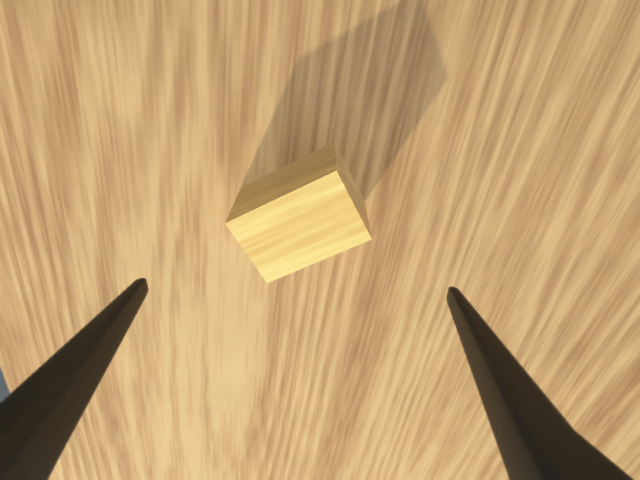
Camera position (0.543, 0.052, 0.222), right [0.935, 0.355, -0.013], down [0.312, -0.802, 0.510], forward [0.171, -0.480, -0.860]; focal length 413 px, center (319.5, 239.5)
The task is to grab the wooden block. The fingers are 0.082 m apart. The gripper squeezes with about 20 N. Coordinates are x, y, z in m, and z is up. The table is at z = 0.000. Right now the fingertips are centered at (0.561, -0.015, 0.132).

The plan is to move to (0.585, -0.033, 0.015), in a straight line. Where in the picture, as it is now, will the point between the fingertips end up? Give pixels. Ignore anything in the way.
(341, 195)

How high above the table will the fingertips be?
0.015 m

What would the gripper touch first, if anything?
The wooden block

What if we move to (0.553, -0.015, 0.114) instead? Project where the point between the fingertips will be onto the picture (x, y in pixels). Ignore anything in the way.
(277, 245)

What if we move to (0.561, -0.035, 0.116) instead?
(280, 305)

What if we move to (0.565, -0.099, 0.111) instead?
(243, 412)

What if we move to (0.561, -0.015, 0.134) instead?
(296, 294)
